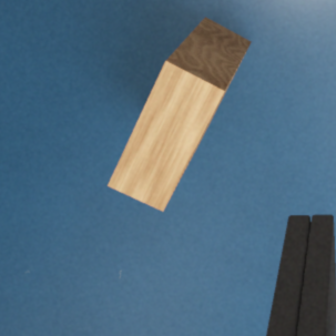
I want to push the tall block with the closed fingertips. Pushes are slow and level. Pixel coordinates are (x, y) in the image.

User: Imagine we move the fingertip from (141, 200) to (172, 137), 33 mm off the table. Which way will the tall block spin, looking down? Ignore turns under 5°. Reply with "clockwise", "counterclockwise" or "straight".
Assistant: straight
